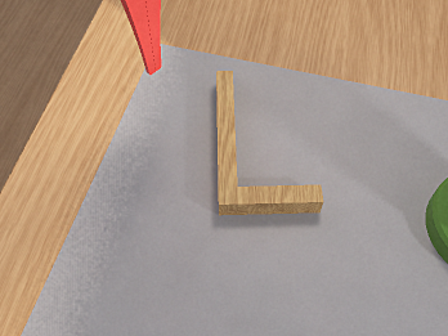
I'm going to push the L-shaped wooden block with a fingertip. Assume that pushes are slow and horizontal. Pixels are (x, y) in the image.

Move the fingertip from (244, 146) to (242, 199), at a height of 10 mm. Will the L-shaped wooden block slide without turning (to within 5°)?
Yes
